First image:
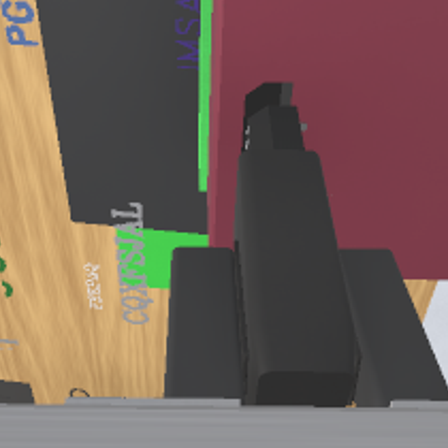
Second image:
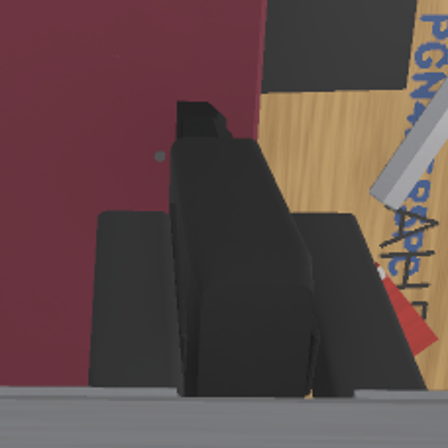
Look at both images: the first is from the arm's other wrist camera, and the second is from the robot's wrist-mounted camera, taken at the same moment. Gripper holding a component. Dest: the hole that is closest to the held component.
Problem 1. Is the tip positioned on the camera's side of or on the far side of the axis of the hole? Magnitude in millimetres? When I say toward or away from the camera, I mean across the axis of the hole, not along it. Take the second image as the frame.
0.0 mm

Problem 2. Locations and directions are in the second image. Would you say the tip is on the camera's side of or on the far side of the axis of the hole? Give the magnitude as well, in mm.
0.0 mm
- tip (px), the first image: (268, 148)
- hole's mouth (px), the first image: (265, 125)
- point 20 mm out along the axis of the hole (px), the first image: (273, 193)
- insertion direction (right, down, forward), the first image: [0.01, -0.65, 0.76]
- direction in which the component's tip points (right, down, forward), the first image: [0.01, -0.65, 0.76]
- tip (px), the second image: (203, 171)
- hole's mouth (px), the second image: (200, 156)
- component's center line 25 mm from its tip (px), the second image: (220, 236)
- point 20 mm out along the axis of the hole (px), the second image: (211, 201)
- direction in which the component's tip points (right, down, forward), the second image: [0.00, -0.32, 0.95]
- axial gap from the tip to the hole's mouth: 7.2 mm
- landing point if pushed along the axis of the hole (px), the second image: (200, 156)
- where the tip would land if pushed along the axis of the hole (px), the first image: (265, 125)
